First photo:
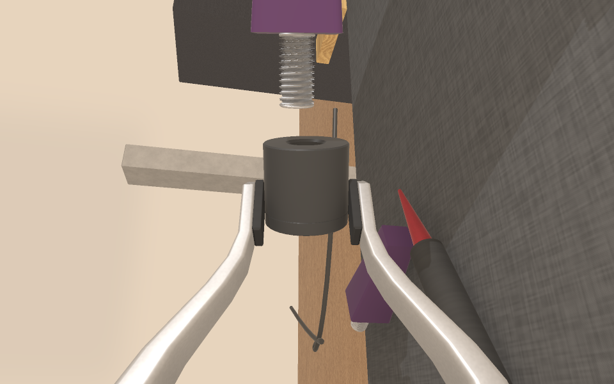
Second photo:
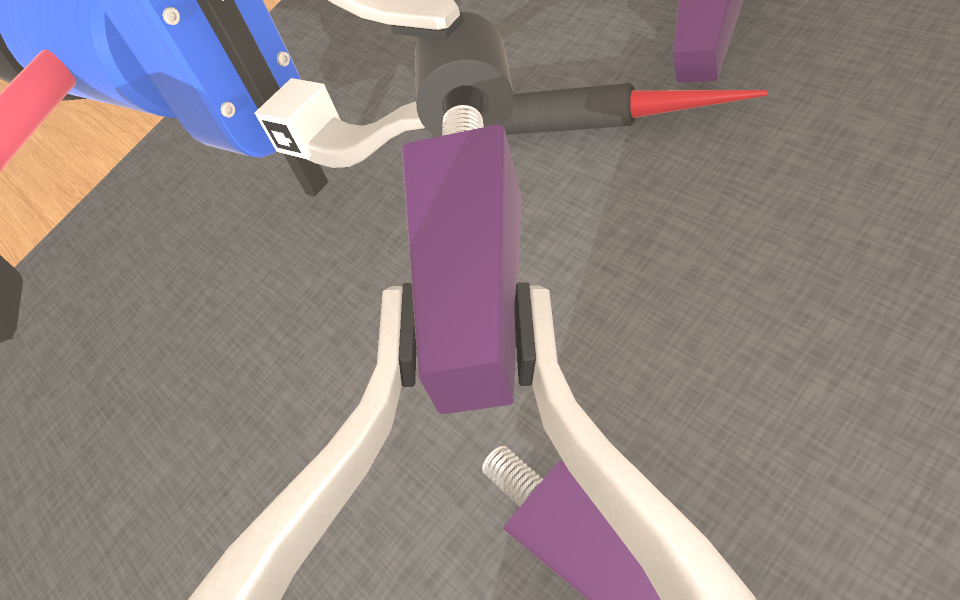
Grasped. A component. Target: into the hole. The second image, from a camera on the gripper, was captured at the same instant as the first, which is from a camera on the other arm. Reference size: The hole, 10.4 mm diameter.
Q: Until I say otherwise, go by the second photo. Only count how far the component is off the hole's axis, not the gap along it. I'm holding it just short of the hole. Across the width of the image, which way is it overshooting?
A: To the left.
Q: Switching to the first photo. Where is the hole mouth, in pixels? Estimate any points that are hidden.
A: x=306, y=141
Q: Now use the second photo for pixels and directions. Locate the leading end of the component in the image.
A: x=462, y=121
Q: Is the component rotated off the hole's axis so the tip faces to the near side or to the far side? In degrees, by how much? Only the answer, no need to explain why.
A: 1° to the near side
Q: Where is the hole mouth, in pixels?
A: x=465, y=105
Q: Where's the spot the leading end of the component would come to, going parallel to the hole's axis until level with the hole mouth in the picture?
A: x=460, y=97
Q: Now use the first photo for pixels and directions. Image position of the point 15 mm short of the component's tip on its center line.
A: x=297, y=49
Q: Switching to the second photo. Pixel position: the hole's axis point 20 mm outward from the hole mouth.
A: x=470, y=154
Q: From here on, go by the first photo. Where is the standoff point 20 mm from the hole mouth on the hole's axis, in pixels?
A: x=305, y=69
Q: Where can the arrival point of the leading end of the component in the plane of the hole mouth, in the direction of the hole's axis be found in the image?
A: x=297, y=142
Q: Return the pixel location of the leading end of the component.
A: x=296, y=106
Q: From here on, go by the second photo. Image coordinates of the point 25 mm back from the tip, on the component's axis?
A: x=464, y=192
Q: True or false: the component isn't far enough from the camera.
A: True
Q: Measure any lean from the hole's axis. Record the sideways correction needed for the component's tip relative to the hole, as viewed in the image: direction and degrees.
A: Left, 3°
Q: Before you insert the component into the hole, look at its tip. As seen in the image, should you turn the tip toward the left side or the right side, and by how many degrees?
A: The left side, 3 degrees
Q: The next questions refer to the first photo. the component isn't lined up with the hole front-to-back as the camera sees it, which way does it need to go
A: back, away from the camera
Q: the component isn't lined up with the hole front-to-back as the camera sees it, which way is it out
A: forward, toward the camera
